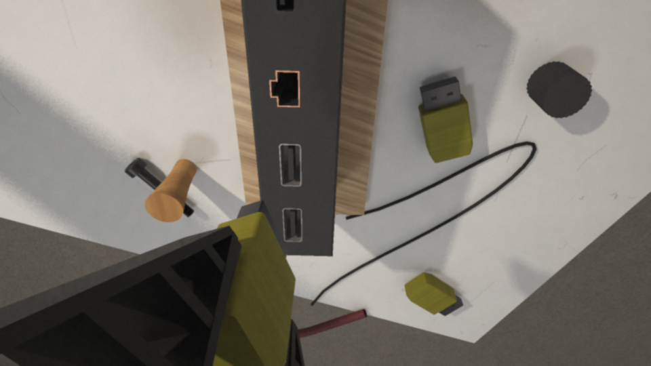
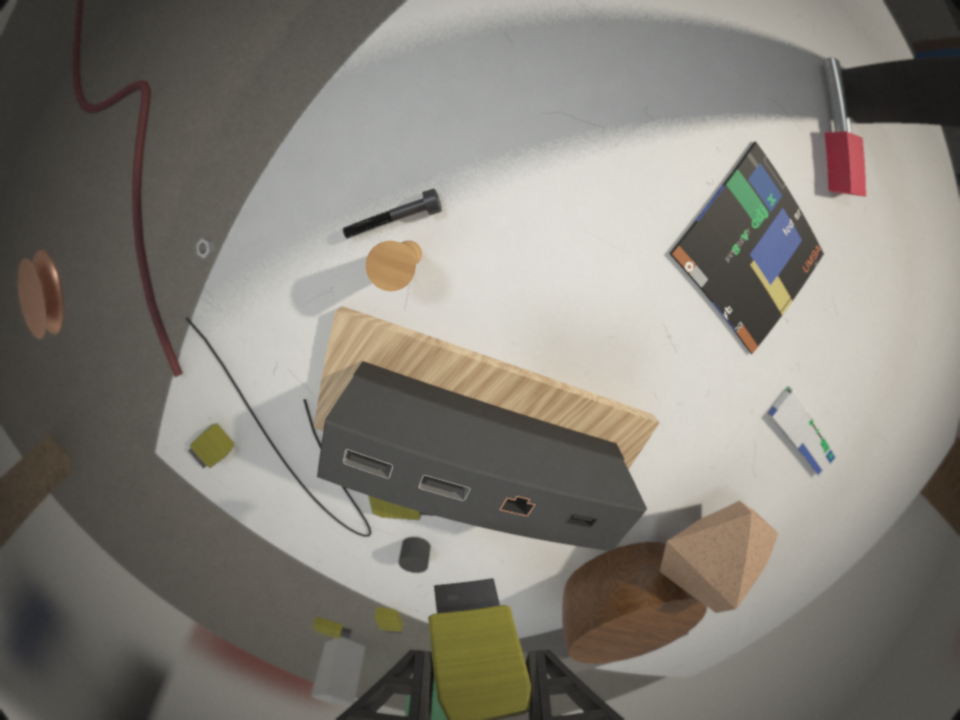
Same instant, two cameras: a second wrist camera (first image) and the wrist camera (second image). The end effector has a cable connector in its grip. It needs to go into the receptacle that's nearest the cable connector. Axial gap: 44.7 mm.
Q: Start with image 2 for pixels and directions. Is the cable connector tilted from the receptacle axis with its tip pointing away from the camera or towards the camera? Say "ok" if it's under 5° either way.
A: ok
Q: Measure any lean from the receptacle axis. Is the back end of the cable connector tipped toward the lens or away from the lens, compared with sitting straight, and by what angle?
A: Away from the lens, 3°
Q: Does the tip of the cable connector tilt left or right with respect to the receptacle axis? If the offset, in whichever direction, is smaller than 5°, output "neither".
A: left
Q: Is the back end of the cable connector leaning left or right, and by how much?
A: Right, 10°
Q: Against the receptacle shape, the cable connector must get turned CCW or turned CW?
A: CW
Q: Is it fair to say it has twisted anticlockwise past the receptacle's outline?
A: Yes
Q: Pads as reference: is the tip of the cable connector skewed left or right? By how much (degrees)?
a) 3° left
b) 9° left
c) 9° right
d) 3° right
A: b
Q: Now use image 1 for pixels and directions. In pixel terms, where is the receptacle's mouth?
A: (290, 165)
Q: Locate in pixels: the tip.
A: (264, 229)
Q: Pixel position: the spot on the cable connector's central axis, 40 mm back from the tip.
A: (232, 348)
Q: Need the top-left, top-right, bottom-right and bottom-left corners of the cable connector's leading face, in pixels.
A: (240, 206), (263, 199), (287, 251), (266, 257)
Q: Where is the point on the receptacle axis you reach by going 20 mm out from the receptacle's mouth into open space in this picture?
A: (285, 198)
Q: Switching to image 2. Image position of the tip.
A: (464, 586)
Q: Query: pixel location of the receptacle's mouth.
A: (444, 488)
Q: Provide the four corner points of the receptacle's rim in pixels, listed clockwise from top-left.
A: (423, 474), (470, 488), (463, 500), (418, 487)
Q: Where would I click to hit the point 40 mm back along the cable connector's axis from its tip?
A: (487, 711)
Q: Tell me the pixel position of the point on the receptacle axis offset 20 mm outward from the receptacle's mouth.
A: (440, 526)
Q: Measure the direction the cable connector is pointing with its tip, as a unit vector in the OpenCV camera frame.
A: [-0.16, -0.45, 0.88]
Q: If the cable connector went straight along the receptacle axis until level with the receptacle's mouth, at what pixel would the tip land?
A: (467, 488)
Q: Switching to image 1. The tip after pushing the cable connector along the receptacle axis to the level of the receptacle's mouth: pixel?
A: (281, 146)
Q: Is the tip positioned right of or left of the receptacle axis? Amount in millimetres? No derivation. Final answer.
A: left, 4.6 mm
